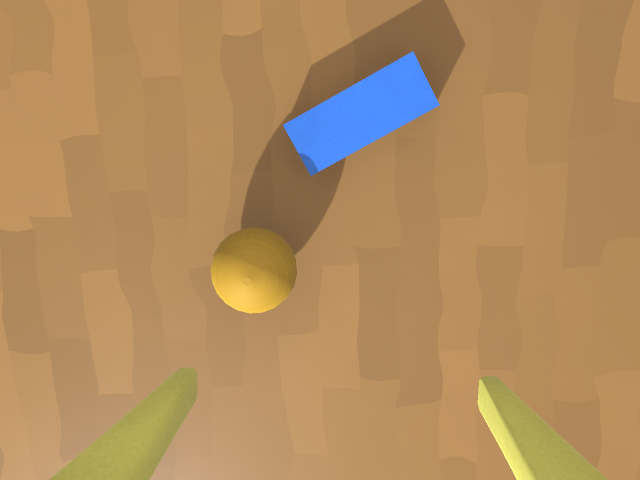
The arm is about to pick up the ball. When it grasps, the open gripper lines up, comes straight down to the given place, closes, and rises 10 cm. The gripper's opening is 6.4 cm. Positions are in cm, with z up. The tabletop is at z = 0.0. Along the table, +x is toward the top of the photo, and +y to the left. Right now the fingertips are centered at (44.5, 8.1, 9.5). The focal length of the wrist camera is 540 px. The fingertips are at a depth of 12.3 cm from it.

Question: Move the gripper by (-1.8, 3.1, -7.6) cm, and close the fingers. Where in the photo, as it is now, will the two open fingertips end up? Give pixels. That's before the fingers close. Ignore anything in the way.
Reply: (169, 333) and (339, 338)

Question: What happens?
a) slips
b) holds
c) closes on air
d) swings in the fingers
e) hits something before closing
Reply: c

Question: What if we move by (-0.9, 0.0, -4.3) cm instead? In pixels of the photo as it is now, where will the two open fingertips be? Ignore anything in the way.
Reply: (234, 347) and (441, 352)

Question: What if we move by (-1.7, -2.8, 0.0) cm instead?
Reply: (318, 453) and (596, 462)

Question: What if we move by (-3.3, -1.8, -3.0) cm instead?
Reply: (290, 440) and (510, 447)

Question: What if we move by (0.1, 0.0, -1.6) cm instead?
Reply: (213, 350) and (462, 357)

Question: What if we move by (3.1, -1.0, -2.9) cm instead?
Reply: (258, 229) and (497, 233)

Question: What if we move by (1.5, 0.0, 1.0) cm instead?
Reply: (180, 339) and (495, 348)
